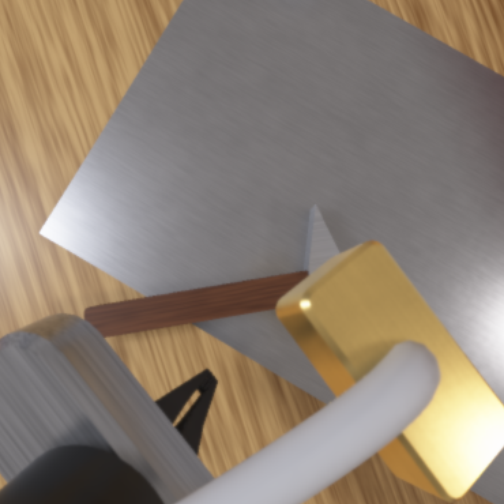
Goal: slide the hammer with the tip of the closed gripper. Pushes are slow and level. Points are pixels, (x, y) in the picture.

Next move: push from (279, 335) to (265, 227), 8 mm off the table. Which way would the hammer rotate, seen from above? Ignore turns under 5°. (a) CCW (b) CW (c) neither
b

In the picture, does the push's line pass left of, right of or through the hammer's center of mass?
Left of it

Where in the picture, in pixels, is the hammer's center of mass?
(314, 289)

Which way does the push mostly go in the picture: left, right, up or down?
up
